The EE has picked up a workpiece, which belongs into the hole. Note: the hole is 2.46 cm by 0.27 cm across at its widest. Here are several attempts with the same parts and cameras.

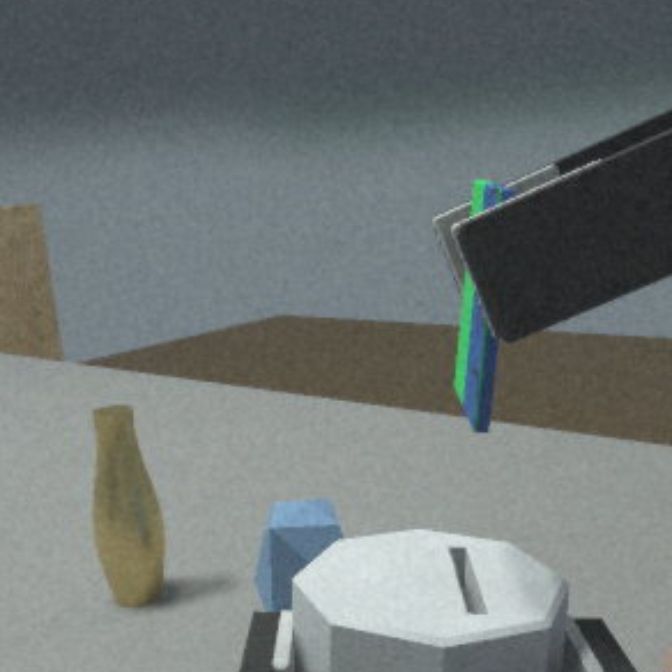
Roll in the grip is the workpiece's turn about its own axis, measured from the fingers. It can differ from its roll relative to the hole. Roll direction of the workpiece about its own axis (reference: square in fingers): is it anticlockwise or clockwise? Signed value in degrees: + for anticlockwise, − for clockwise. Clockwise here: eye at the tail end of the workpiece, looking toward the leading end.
0
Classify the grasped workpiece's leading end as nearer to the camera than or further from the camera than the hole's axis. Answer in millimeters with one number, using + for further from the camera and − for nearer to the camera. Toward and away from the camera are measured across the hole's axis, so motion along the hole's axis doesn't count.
5
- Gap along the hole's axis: 25 mm

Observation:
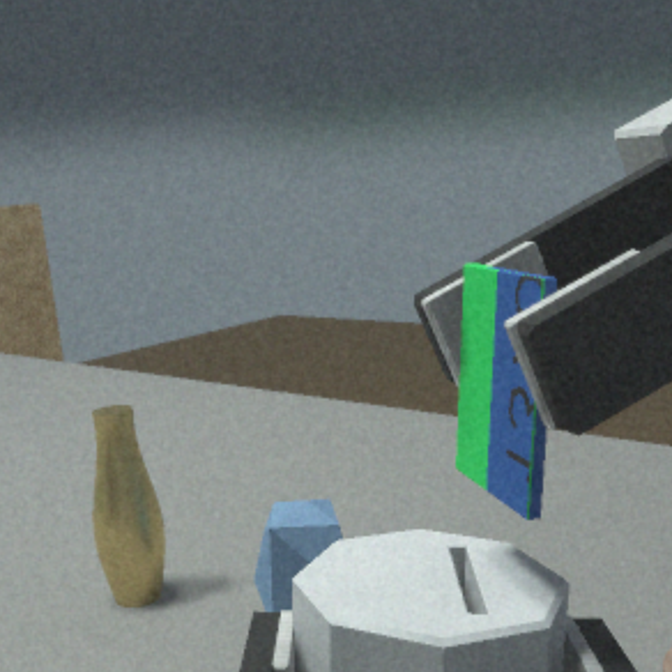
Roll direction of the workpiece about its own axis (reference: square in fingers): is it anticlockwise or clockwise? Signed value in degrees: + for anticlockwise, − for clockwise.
-2
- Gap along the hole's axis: 13 mm
